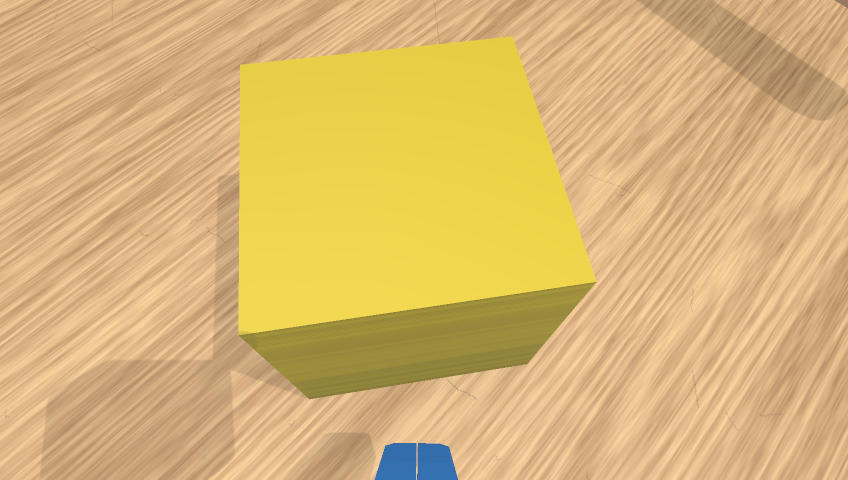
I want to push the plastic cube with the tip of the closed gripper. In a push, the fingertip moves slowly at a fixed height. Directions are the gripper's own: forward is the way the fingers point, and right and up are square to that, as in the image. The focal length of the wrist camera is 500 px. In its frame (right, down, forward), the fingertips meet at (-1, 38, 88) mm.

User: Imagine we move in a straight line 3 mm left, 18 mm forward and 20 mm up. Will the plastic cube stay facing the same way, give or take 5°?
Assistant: Yes.
